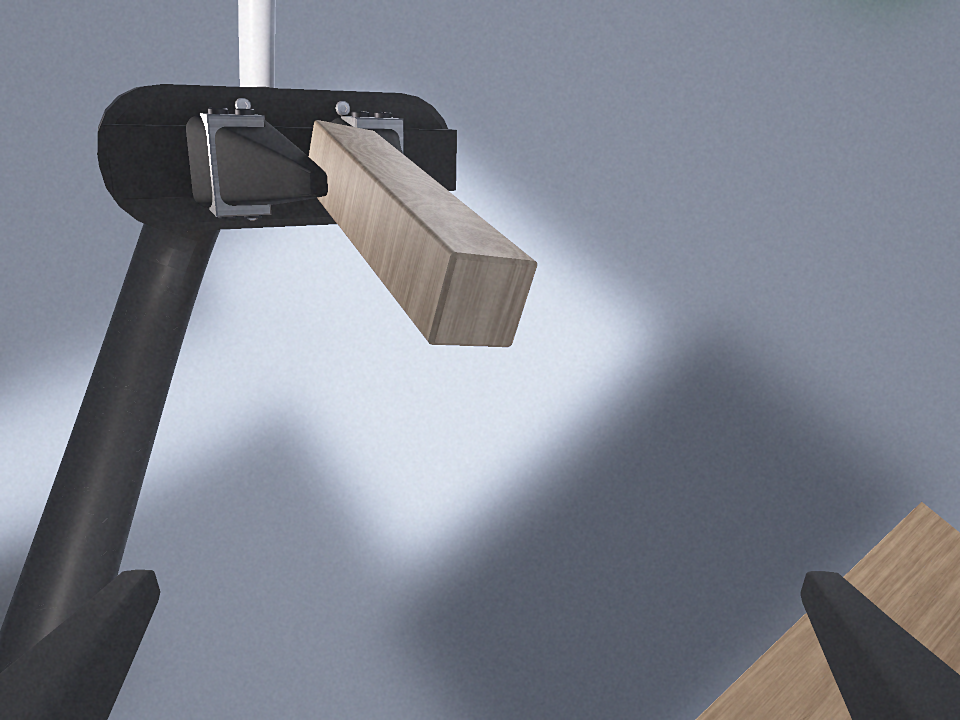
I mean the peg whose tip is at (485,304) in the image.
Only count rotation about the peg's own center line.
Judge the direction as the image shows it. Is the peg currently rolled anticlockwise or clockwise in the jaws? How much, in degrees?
clockwise, 9°
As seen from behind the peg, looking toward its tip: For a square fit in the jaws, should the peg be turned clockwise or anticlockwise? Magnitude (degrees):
clockwise, 9°
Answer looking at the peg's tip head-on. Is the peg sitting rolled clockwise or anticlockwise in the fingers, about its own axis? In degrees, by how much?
clockwise, 9°
